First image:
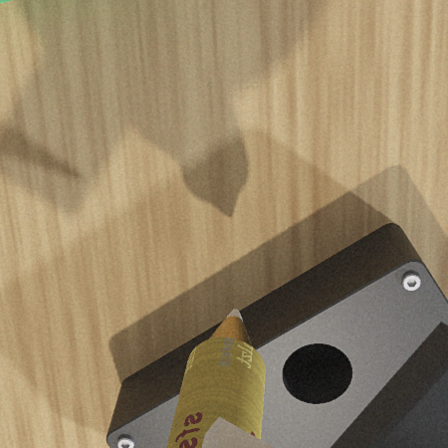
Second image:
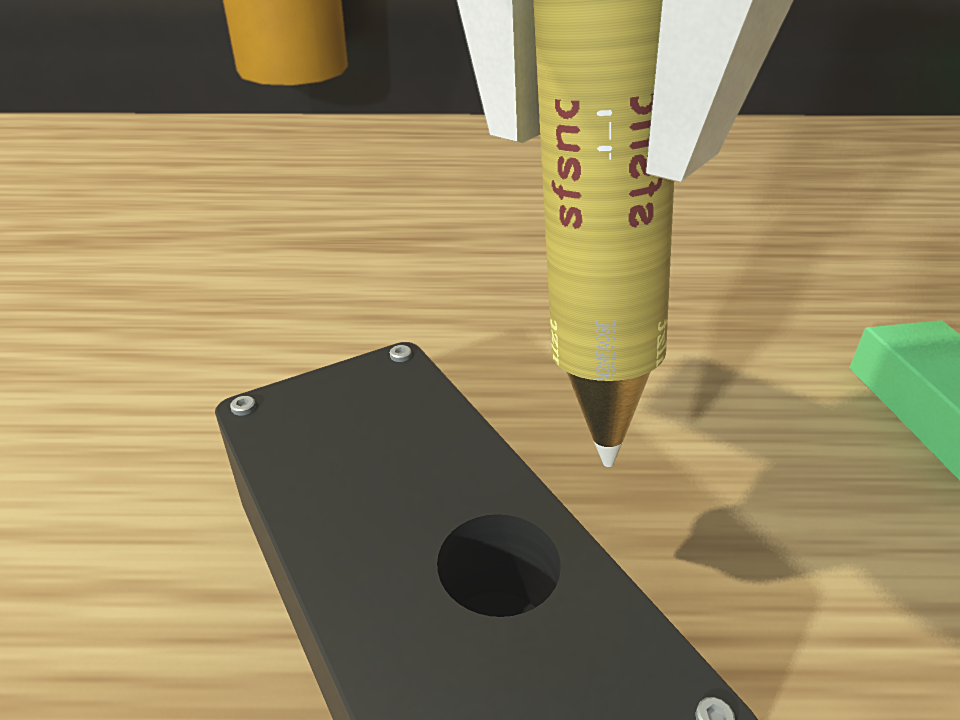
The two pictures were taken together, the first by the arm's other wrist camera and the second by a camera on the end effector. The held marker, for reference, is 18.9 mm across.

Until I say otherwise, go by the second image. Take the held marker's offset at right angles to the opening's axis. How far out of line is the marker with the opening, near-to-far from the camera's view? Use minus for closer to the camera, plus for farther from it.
+25.2 mm
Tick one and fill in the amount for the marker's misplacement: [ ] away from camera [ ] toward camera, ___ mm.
Away from camera, 25.2 mm
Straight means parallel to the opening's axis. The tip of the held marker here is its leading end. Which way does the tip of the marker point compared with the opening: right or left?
Right
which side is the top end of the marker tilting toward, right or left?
left
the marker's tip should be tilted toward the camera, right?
no
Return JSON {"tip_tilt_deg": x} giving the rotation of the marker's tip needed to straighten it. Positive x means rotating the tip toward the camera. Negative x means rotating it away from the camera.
{"tip_tilt_deg": -4}
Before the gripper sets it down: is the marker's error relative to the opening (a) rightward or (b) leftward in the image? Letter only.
a
